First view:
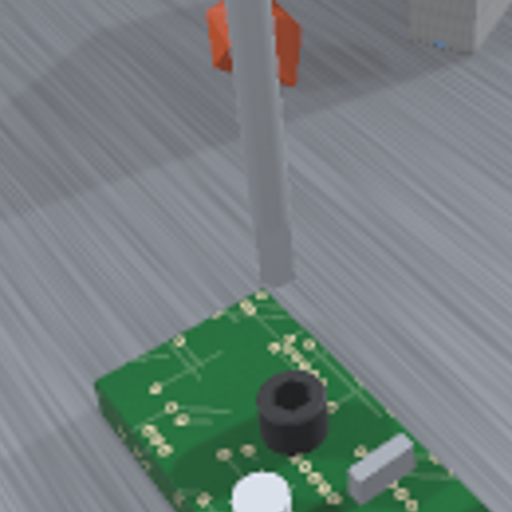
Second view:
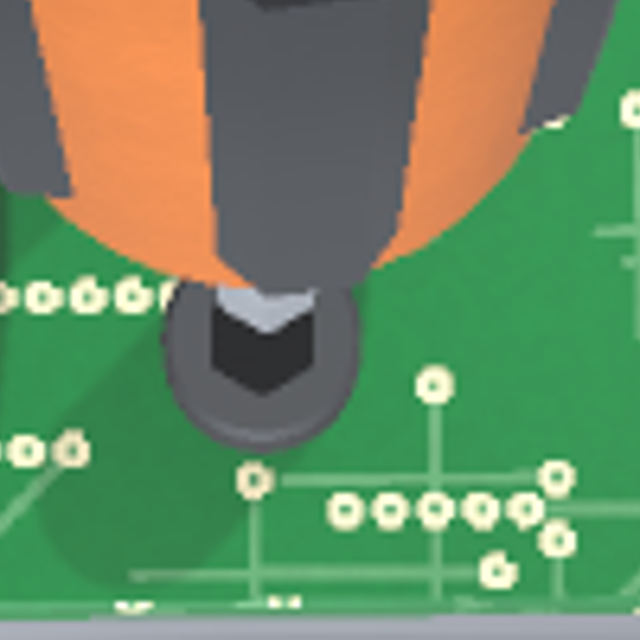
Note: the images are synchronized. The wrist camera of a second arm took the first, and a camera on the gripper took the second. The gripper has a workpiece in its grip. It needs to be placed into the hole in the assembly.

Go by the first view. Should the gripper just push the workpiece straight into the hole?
Yes. It's lined up and straight, so guide it straight in.
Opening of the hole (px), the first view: (291, 395)
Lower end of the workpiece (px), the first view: (277, 275)
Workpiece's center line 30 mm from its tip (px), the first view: (256, 75)
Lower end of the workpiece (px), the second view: (266, 279)
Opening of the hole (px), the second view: (261, 336)
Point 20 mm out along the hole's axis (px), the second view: (260, 286)
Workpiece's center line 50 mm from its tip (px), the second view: (265, 112)
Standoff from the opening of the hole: 22 mm
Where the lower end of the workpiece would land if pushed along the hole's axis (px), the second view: (267, 334)
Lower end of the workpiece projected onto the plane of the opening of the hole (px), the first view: (289, 394)
